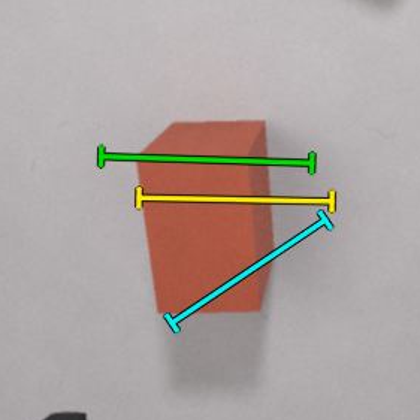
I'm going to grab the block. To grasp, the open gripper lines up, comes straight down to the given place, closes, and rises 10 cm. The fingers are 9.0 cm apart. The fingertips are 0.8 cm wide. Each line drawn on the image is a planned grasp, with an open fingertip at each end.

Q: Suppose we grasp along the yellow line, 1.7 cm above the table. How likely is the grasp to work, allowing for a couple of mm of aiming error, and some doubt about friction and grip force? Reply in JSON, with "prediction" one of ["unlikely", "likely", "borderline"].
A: {"prediction": "likely"}
